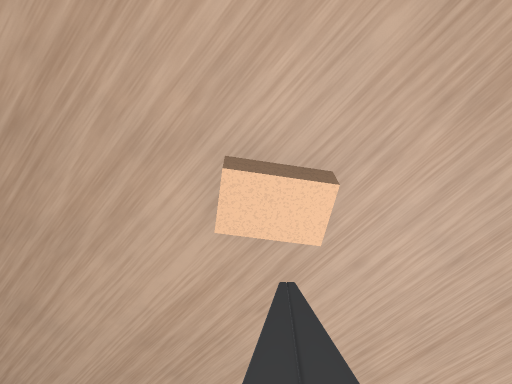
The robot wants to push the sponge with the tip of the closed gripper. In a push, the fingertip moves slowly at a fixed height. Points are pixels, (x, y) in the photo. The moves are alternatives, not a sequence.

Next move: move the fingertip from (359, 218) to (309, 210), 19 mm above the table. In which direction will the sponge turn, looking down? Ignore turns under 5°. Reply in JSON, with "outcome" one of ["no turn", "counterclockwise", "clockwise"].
{"outcome": "no turn"}

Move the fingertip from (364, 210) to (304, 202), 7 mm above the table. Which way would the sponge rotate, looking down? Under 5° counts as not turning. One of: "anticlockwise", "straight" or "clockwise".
straight

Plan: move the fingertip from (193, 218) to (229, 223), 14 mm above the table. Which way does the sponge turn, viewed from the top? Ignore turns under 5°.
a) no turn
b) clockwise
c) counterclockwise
c

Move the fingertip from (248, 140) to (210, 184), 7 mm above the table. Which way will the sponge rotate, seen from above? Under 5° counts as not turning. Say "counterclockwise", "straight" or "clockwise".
counterclockwise

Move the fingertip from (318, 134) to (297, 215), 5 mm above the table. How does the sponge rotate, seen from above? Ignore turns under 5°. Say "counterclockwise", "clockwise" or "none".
clockwise

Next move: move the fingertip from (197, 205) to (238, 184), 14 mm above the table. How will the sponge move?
It slides, and turns clockwise by about 15° (seen from above).

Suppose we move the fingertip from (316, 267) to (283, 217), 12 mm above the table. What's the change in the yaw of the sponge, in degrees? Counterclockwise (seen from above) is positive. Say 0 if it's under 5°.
9

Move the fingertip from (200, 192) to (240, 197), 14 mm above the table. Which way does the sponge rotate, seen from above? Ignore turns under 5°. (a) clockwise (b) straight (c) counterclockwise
b

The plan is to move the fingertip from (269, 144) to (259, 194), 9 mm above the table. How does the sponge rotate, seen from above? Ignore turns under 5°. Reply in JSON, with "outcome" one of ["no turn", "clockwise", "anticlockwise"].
{"outcome": "anticlockwise"}

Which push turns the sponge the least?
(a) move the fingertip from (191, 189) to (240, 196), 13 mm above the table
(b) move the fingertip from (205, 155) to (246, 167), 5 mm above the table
(a)
